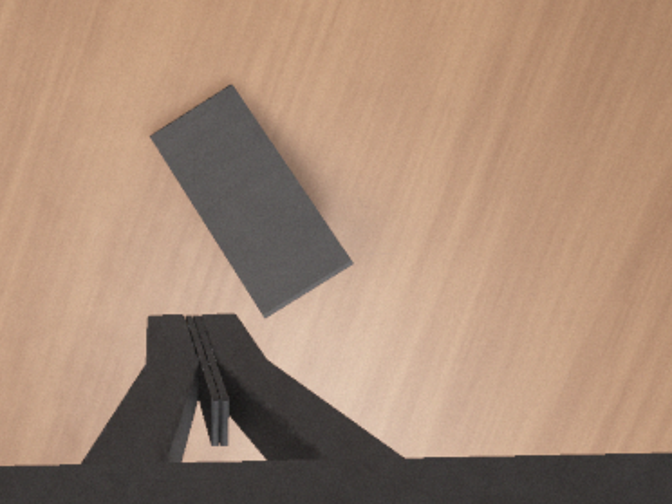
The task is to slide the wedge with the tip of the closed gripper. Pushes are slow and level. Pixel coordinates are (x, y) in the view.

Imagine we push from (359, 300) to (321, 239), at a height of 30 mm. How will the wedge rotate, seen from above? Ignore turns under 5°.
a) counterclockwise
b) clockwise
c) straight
a

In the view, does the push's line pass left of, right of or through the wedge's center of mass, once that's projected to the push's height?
Right of it

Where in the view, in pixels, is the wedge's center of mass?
(259, 216)

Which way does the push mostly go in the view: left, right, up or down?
up
